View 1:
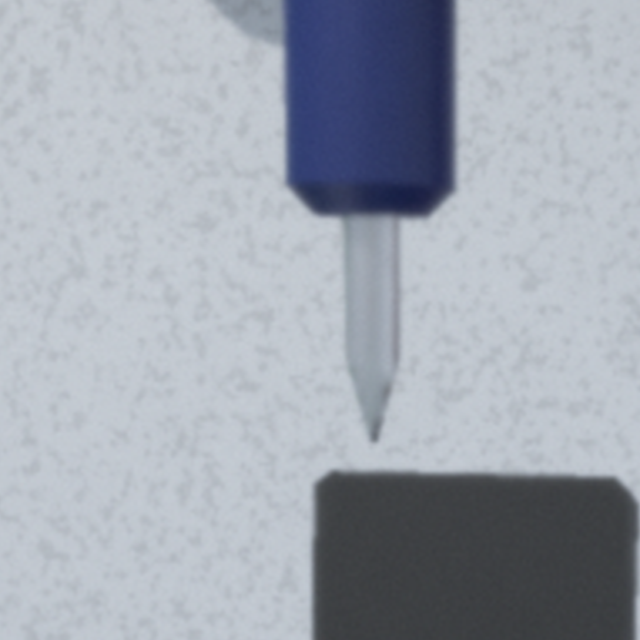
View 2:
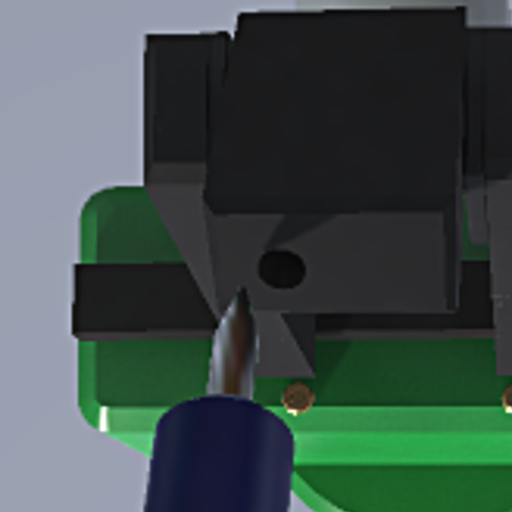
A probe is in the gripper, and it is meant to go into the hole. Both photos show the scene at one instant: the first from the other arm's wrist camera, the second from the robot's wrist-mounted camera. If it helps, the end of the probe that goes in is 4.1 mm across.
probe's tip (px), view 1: x=373, y=442
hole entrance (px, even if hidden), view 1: x=419, y=477
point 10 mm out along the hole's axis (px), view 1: x=421, y=341
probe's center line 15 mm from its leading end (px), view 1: x=371, y=233
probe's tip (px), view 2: x=242, y=288
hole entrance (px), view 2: x=281, y=269
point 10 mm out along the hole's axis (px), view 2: x=271, y=338
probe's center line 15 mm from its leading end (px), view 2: x=228, y=413
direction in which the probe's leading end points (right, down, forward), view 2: [0.07, -0.86, 0.51]
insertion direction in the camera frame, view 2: [0.08, -0.77, 0.63]
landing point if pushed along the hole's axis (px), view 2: x=245, y=272
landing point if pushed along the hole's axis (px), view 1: x=373, y=475
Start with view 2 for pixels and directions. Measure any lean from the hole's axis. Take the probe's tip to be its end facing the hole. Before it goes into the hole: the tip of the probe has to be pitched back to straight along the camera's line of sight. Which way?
Away from the lens
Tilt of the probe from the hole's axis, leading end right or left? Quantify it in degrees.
2 degrees left
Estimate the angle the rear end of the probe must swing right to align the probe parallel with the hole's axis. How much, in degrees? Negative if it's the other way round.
-2
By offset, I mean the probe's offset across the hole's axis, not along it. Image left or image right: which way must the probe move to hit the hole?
Image right
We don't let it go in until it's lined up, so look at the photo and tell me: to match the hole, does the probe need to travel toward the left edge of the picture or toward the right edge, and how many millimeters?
Toward the right edge, 3 mm
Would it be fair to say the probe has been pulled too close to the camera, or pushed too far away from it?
pushed
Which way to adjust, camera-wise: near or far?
Near.
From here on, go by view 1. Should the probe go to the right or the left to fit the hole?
It should go to the right.
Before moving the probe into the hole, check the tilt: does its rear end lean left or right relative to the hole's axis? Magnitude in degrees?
1 degree left
